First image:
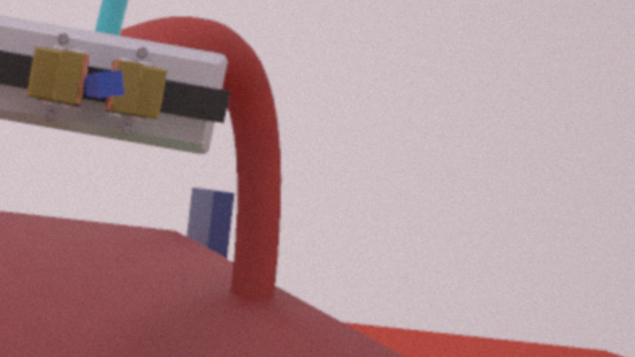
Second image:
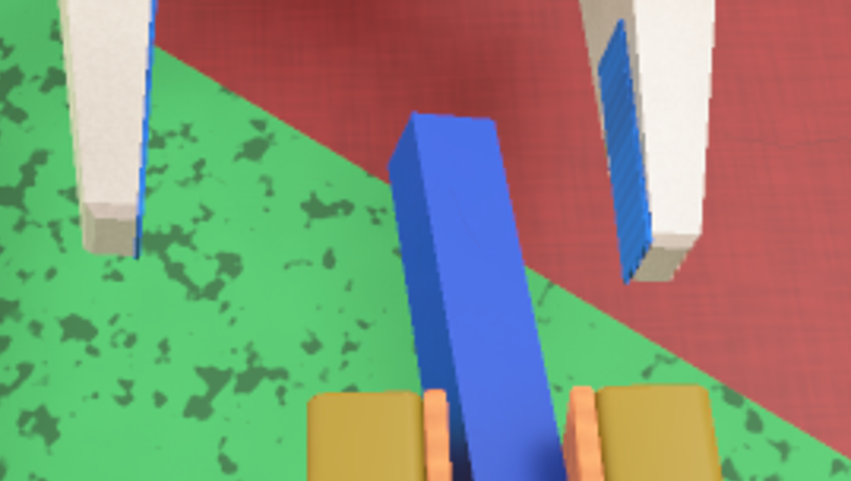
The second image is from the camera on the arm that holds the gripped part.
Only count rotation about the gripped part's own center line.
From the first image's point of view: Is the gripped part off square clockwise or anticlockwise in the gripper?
anticlockwise
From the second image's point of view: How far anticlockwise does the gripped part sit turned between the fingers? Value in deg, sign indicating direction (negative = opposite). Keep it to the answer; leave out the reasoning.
-17
